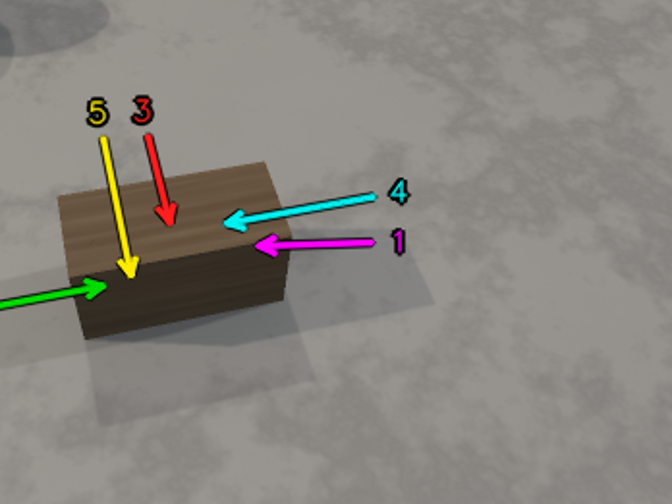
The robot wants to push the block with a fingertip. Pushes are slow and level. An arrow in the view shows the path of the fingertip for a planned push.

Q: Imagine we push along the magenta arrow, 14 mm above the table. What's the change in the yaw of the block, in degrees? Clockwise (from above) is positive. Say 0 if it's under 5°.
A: 0
